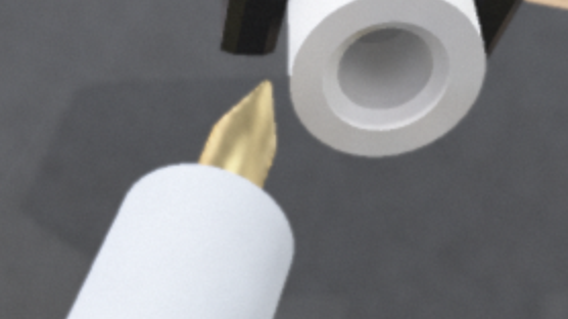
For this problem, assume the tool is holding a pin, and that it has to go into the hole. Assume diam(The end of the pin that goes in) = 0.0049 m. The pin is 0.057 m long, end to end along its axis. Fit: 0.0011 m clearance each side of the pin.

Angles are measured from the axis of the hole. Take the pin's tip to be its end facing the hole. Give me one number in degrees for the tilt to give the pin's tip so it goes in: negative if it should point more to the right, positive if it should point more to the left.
+13°
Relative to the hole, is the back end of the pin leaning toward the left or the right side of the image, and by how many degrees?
Toward the left side, 13 degrees
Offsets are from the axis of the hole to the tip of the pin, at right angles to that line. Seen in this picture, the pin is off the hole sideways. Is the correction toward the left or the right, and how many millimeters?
Toward the right, 9 mm
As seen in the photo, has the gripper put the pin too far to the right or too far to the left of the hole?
It has put it too far to the left.
